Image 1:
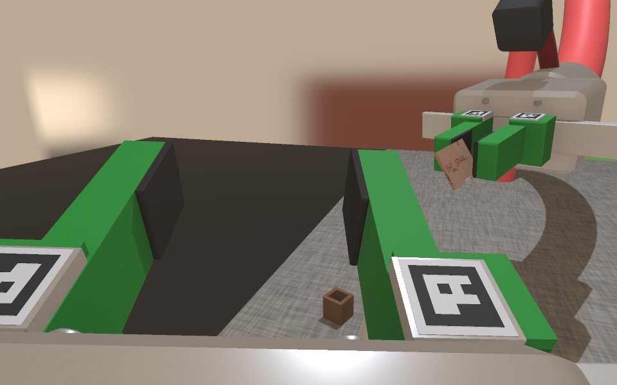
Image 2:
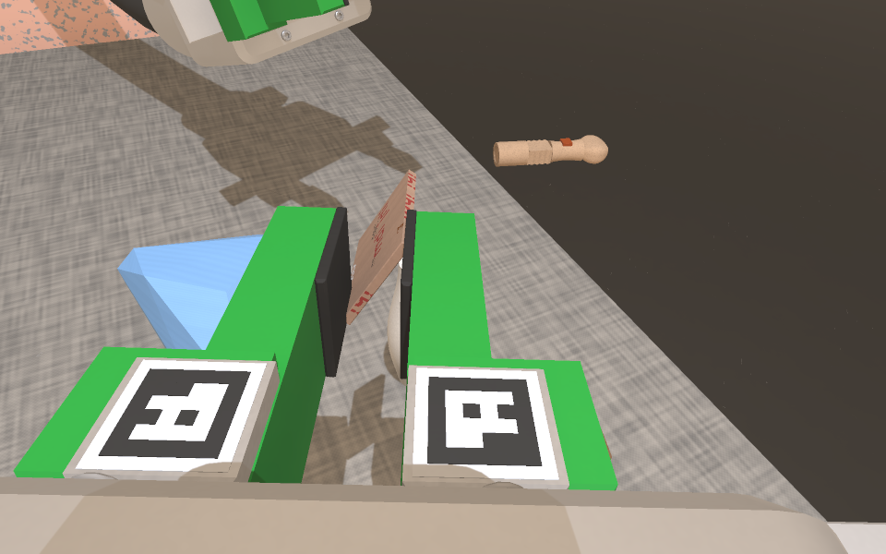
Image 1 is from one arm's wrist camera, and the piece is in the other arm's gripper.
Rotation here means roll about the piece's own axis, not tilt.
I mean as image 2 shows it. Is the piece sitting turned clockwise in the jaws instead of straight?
Yes
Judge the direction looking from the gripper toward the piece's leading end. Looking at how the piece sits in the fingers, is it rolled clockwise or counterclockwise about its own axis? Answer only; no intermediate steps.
Clockwise
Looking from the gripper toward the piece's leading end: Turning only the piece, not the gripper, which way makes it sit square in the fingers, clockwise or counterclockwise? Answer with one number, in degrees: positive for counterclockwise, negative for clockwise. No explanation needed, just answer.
32
